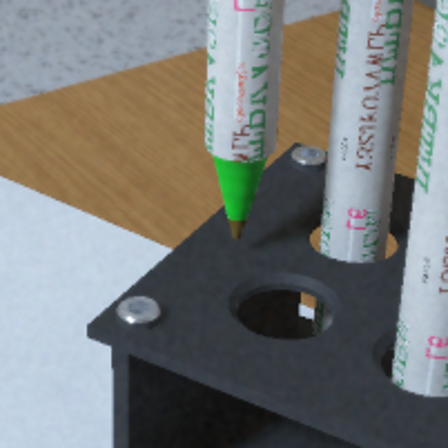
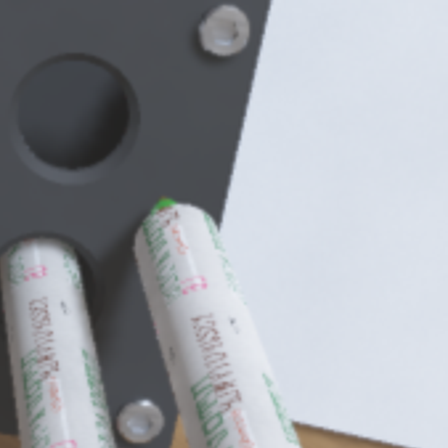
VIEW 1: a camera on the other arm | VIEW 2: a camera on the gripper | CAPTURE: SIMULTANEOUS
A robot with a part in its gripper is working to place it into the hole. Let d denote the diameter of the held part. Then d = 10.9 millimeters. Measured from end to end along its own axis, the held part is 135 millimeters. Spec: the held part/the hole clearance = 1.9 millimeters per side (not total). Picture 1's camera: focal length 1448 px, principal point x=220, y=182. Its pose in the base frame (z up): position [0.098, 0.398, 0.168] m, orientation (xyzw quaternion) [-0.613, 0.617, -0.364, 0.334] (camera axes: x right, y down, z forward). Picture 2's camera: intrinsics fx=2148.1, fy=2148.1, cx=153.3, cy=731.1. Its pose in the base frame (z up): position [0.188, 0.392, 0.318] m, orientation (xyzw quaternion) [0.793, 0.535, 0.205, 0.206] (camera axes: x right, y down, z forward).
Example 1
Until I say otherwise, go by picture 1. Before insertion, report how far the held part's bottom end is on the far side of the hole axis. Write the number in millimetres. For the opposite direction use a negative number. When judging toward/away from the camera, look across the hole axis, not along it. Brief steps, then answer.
Picture 1: leading end at x=236, y=238, hole at x=285, y=305
Picture 2: leading end at x=162, y=200, hole at x=74, y=119
Let g be the gap along the axis, d the offset away from picture 1's camera, and s the offset to the right in picture 1
s ≈ -8.1 mm
In picture 1 it looks 10.0 mm out along the axis: 0.81 g + 0.58 d + 0.01 s = 10.0
In picture 2 it looks 12.7 mm out along the axis: 0.31 g + 0.95 d + 0.05 s = 12.7
Solving: g = 3.4 mm, d = 12.7 mm
=> 12.7

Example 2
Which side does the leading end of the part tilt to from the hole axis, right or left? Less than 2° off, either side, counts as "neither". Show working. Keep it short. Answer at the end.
Leading end at x=236, y=238
30 mm back along its center line: x=244, y=68
If it were straight, that would be at x=244, y=68
The difference has a component of 0.7 px left
At about 6.77 px/mm, that's 0.7 / 6.77 = 0.1 mm
Its rear end leans asin(0.1 / 30) = 0° that way
=> neither
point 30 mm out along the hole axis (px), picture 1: x=297, y=132
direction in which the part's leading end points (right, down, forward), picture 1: [-0.03, 0.86, 0.51]
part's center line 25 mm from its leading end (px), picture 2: x=184, y=269
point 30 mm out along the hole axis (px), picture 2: x=93, y=197
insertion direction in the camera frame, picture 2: [-0.11, -0.55, 0.83]
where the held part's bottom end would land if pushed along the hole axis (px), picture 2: x=159, y=192
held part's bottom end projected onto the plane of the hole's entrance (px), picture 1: x=235, y=255
